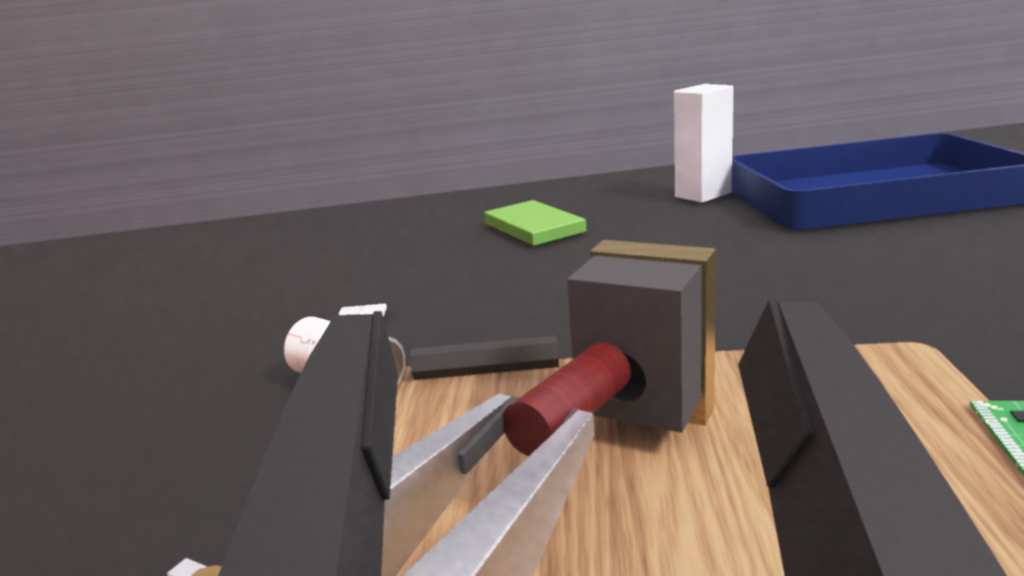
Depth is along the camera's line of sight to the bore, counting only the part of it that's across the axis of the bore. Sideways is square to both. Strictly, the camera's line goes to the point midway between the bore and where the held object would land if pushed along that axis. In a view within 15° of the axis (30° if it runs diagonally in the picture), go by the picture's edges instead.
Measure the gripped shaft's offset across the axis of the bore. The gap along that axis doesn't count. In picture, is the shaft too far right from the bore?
No

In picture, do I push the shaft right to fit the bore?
Yes

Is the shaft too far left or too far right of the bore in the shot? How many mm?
Left, 5.2 mm

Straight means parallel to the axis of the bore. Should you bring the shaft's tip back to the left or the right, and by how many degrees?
The left, 8°

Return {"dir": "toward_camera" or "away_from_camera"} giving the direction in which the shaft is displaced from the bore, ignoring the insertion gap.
{"dir": "toward_camera"}
